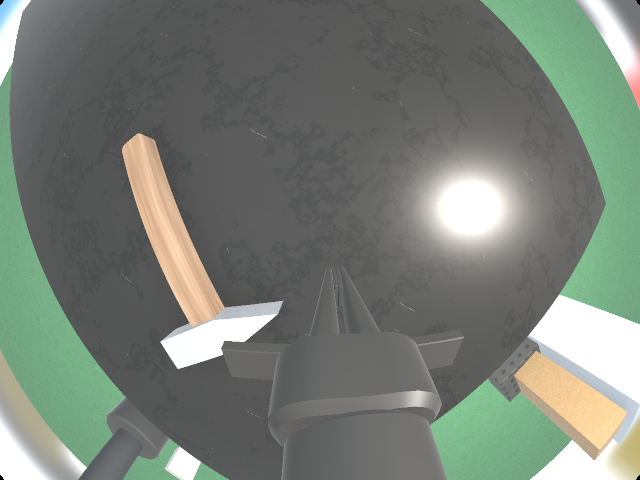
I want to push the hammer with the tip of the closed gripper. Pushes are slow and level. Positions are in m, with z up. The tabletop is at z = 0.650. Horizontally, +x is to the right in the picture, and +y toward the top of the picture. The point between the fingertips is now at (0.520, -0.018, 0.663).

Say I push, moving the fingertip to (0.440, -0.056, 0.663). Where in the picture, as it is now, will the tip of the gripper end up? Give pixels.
(227, 321)

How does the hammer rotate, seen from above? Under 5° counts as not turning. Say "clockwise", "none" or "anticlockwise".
clockwise

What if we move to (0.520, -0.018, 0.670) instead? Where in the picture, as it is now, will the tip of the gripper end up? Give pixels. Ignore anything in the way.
(335, 278)

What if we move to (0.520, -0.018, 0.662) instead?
(334, 275)
